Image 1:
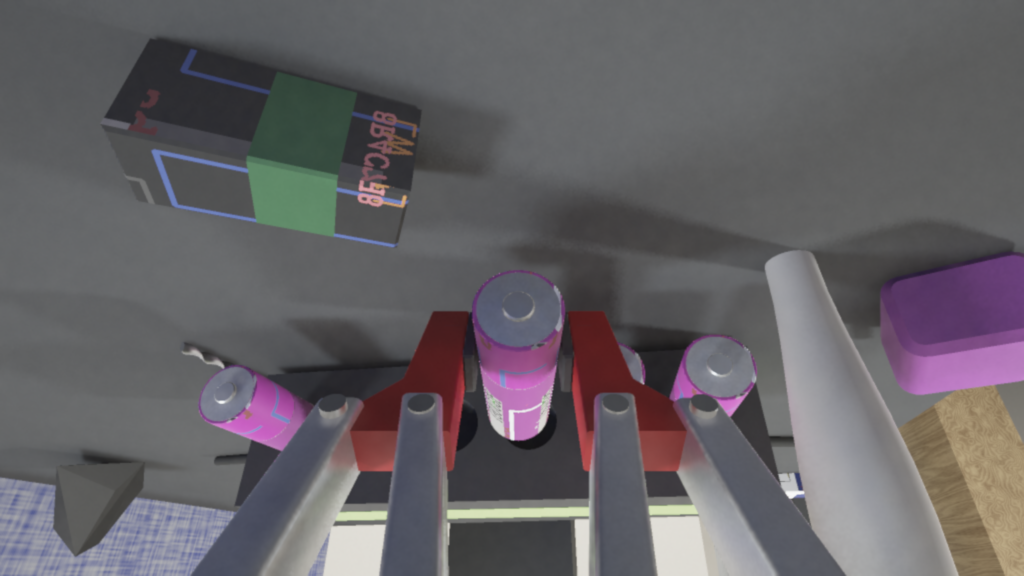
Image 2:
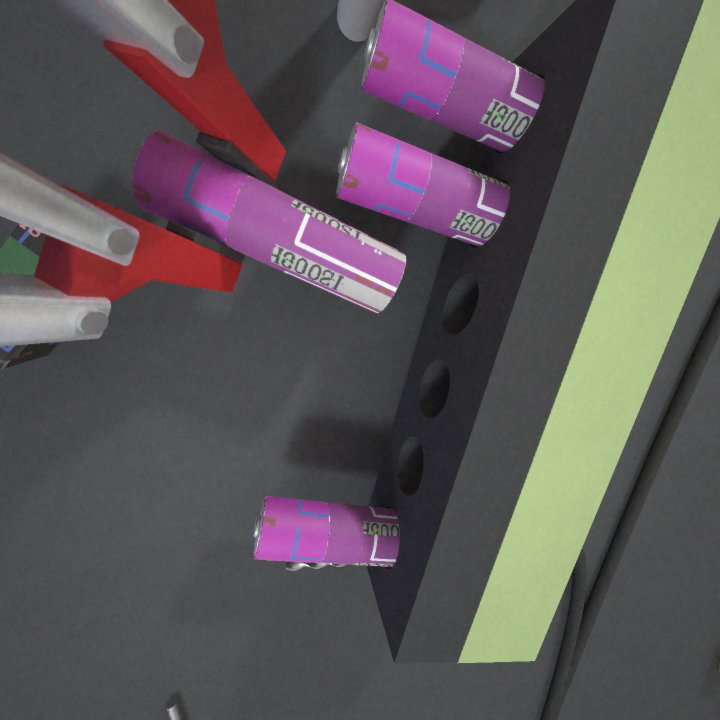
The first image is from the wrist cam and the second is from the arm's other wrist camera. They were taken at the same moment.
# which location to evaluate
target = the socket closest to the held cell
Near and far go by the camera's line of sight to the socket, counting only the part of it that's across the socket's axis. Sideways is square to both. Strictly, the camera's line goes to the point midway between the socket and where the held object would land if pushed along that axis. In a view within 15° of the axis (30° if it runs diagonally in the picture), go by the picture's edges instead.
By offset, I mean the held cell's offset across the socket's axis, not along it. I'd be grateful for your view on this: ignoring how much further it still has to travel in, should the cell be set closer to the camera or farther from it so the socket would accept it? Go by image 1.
farther

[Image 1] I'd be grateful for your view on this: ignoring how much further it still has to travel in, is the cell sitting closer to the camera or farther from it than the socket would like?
closer

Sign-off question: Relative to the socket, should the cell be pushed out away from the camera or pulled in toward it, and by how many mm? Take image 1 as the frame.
Out away from the camera, 2.9 mm

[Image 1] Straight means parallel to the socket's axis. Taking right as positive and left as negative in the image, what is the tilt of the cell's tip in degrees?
-9°
